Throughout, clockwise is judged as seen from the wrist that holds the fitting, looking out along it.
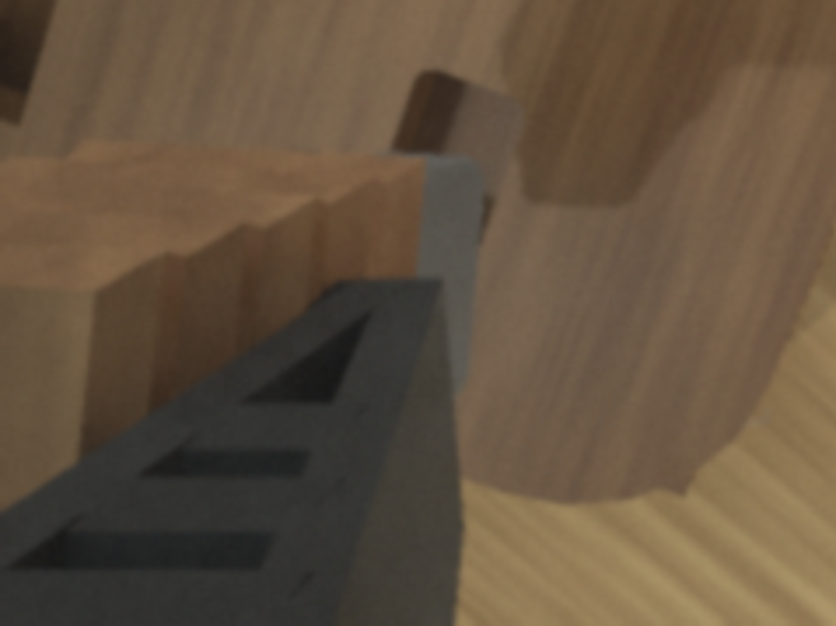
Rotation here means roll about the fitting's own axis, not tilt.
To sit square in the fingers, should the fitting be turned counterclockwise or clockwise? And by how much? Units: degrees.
Counterclockwise, 3°
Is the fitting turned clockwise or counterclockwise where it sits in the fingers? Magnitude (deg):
Clockwise, 3°
